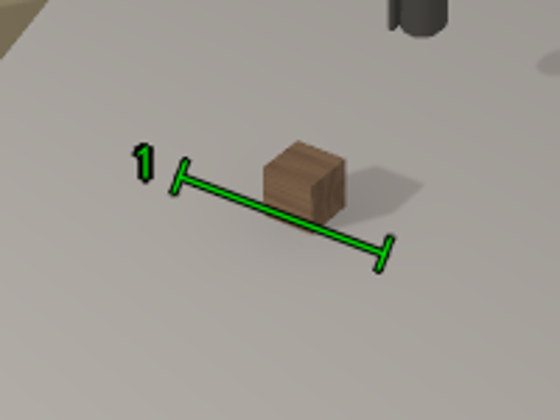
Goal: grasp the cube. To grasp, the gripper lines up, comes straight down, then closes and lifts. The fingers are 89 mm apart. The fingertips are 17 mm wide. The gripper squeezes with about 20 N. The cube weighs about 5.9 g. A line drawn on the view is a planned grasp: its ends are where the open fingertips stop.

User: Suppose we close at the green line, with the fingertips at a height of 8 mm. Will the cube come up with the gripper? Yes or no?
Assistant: Yes
